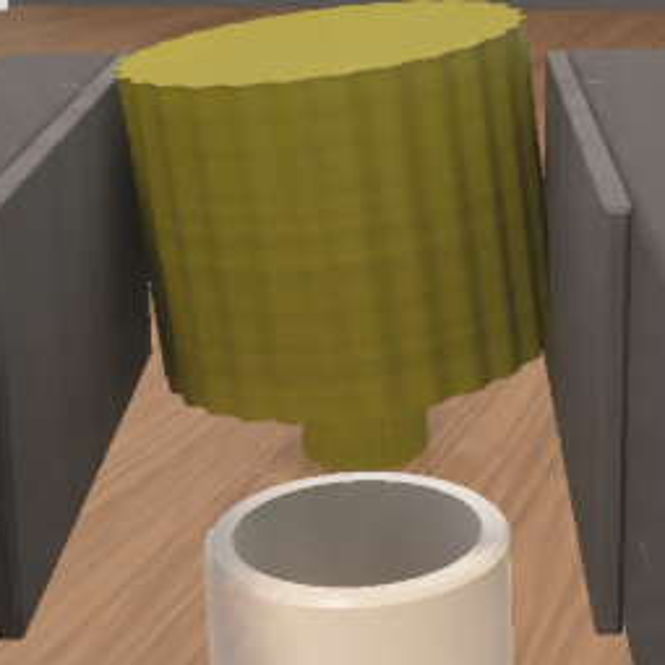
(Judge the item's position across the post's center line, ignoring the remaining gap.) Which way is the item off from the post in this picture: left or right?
right

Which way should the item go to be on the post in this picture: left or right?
left

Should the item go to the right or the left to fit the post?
It should go to the left.

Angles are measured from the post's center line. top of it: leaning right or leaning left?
left

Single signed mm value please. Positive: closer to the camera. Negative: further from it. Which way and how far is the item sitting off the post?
1.4

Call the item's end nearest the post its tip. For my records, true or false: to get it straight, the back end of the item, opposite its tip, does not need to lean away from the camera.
False

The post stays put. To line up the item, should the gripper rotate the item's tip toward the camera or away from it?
Rotate the tip 2° toward the camera.

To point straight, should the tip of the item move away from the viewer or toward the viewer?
toward
